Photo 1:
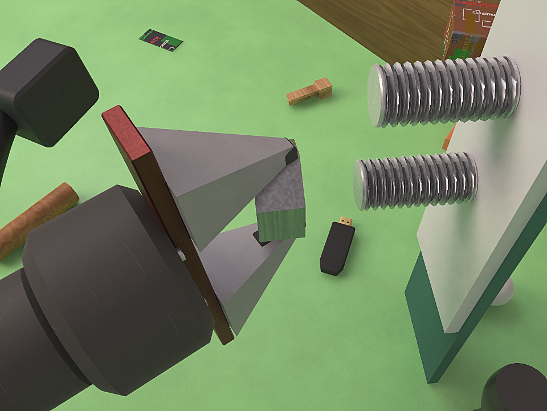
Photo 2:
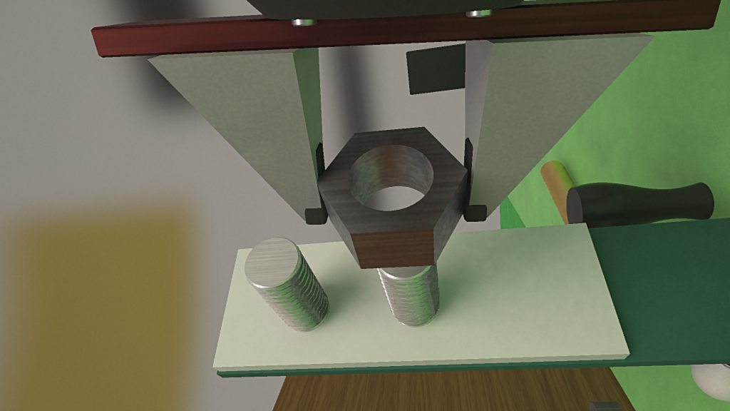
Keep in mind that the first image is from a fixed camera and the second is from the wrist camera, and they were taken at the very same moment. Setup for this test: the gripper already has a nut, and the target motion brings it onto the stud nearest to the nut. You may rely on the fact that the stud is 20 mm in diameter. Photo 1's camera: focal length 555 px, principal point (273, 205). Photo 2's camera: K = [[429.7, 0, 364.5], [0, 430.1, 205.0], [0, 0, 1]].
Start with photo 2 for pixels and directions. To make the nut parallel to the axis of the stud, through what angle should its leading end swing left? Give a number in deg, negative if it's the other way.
-2.0
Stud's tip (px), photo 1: (357, 185)
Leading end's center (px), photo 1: (299, 187)
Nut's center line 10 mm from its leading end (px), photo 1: (273, 190)
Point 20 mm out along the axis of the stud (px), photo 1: (304, 189)
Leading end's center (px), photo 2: (396, 215)
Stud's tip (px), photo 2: (404, 251)
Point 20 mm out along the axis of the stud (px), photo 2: (396, 216)
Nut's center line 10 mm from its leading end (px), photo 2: (392, 193)
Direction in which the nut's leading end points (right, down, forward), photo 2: [0.14, 0.59, 0.79]
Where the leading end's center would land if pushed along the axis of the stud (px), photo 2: (403, 253)
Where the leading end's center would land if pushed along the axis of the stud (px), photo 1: (357, 183)
